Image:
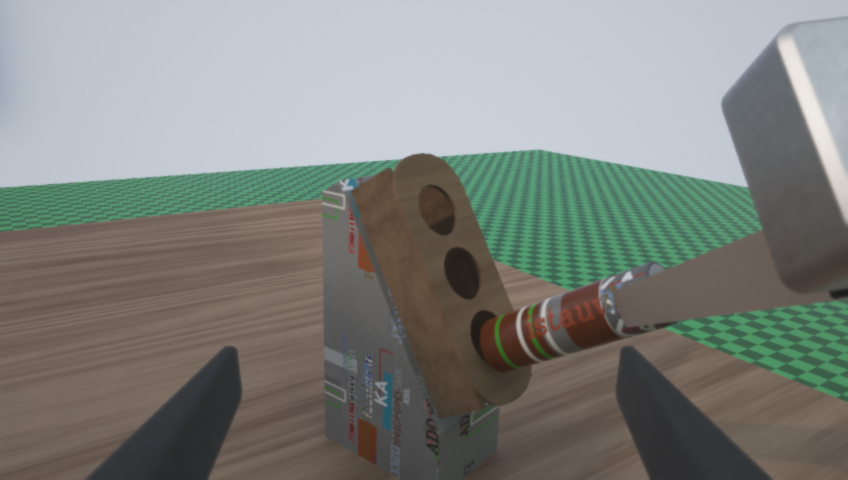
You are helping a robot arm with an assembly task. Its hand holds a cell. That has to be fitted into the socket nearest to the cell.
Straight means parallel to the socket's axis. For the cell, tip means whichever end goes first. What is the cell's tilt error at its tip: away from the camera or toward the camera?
The tip is off by 2° toward the camera.
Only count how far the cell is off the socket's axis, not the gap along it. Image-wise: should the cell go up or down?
Up
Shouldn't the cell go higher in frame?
Yes
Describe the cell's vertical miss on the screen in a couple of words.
Too far down
